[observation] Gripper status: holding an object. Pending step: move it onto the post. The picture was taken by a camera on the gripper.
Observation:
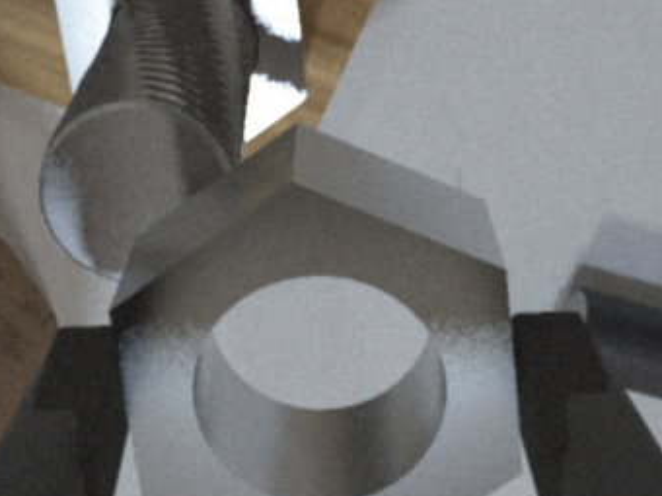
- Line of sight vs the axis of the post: 22°
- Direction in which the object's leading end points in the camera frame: [0.01, -0.32, 0.95]
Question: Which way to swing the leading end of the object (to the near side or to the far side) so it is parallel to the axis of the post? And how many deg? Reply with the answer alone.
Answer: Near side, 2°
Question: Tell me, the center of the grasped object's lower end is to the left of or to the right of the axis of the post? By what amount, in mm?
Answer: Right, 18.8 mm
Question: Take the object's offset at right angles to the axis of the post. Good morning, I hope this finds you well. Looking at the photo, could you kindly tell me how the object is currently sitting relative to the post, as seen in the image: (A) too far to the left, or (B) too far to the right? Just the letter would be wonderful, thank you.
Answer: B
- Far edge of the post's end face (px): [128, 280]
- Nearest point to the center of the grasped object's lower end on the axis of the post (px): [125, 232]
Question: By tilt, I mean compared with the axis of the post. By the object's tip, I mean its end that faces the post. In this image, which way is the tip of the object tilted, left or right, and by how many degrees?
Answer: Right, 2 degrees
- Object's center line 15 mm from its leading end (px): [319, 382]
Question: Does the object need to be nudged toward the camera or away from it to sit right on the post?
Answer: Toward it
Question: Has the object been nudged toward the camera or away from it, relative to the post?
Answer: Away from it
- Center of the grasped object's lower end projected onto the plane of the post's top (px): [319, 270]
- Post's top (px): [136, 197]
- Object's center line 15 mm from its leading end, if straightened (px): [323, 387]
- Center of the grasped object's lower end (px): [321, 309]
